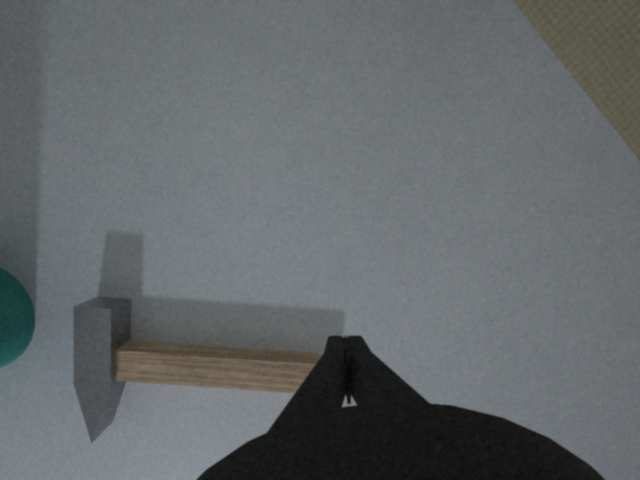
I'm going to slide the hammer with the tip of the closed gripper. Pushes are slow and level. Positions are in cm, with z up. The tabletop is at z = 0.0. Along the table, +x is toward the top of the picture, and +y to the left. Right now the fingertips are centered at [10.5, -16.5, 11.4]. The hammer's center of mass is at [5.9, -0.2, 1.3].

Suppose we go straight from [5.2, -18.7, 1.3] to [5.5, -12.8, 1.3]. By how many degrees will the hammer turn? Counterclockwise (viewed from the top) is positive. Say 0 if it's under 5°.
0
